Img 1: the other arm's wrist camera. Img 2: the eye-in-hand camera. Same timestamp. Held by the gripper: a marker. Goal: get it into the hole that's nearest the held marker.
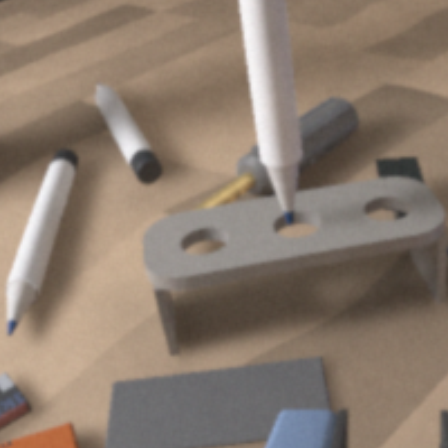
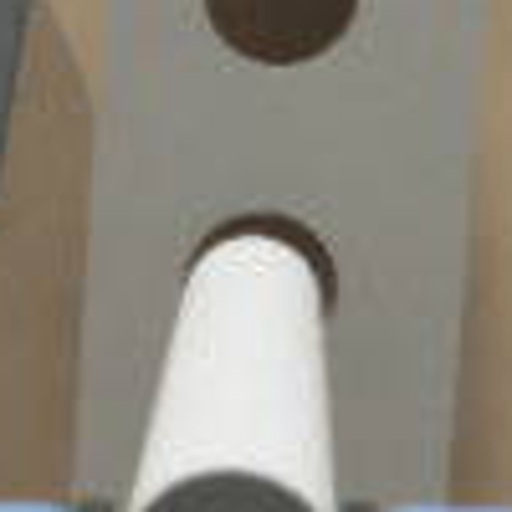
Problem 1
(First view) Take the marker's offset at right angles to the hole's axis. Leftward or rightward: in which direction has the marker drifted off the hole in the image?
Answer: Leftward
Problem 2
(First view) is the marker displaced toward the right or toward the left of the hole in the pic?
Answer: toward the left
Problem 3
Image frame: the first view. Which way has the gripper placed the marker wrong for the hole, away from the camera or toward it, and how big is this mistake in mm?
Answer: Toward the camera, 1.1 mm.
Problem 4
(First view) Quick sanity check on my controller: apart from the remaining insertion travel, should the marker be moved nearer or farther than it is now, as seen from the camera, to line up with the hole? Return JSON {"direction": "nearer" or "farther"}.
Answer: {"direction": "farther"}
